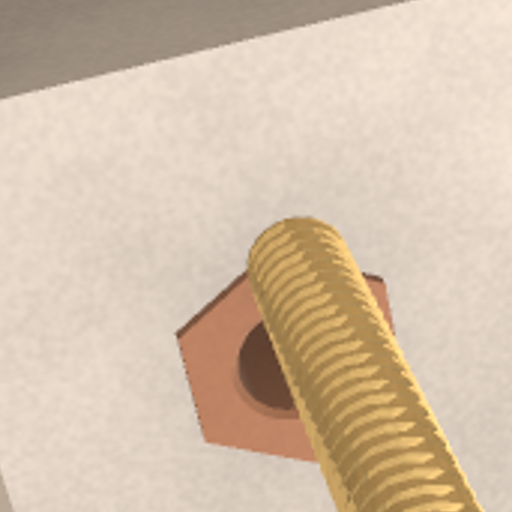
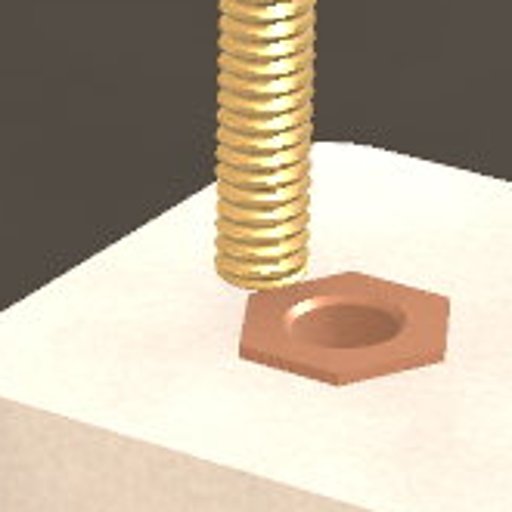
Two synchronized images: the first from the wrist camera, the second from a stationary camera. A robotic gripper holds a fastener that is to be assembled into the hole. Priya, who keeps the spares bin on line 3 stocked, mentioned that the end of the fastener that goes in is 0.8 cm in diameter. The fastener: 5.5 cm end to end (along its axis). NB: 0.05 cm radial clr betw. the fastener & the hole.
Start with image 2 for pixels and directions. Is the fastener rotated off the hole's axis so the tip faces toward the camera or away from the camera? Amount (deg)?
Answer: Away, 1.9 degrees
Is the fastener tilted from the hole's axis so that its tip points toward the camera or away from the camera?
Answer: Away
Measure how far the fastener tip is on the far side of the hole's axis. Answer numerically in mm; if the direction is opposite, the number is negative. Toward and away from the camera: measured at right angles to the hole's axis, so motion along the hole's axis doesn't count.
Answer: +7
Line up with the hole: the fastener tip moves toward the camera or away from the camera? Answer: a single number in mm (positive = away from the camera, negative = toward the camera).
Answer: -7
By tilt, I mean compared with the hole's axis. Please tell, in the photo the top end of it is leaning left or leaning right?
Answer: right
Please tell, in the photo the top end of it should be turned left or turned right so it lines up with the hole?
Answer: left
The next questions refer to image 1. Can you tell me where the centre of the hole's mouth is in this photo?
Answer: (294, 363)
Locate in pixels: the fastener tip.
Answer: (296, 261)
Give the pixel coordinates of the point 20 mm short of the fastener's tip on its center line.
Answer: (358, 399)
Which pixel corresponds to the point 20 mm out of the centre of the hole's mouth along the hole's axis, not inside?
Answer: (352, 497)
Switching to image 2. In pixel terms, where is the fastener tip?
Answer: (261, 270)
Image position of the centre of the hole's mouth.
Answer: (345, 321)
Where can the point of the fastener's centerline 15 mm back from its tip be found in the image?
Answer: (265, 108)
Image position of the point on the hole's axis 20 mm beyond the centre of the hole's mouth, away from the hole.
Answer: (341, 97)
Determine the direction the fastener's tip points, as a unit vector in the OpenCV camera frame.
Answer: [-0.01, 0.89, 0.45]
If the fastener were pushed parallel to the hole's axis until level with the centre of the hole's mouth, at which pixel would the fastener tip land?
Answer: (261, 286)
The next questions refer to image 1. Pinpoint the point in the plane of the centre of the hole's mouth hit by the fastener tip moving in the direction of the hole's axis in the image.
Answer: (292, 253)
